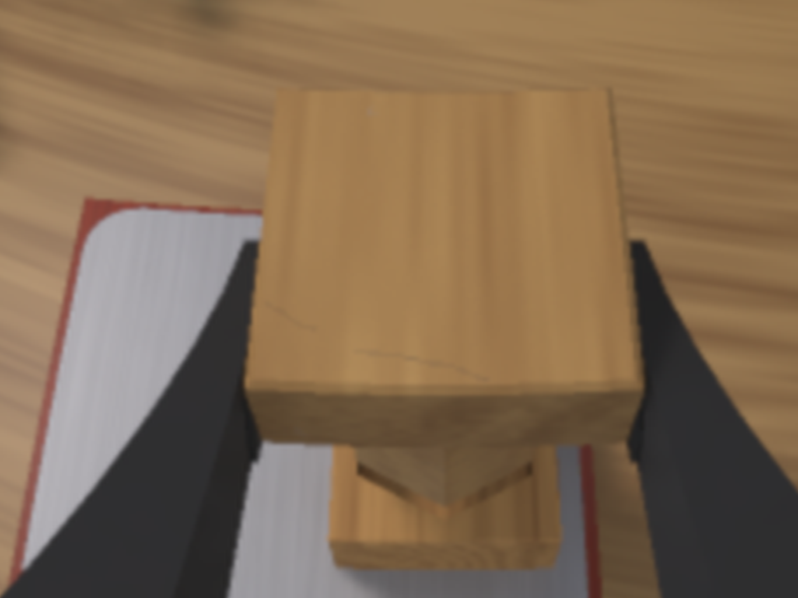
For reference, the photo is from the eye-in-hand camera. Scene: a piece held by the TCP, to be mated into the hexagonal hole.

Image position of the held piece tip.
[444, 418]

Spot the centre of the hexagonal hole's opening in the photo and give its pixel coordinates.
[444, 432]

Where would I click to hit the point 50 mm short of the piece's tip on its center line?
[444, 292]

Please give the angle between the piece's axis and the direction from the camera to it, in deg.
21°

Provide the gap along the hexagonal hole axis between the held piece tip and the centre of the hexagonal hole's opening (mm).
9.9 mm

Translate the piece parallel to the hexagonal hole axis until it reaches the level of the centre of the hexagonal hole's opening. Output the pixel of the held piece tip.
[444, 438]

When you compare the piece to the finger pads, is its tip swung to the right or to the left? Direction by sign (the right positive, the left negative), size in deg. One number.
0

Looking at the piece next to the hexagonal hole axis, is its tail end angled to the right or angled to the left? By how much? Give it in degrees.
0°

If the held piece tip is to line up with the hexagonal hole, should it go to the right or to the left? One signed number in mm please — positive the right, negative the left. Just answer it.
0.0

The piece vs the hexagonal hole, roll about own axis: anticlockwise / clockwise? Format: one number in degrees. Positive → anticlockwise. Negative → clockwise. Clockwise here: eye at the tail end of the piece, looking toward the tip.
0
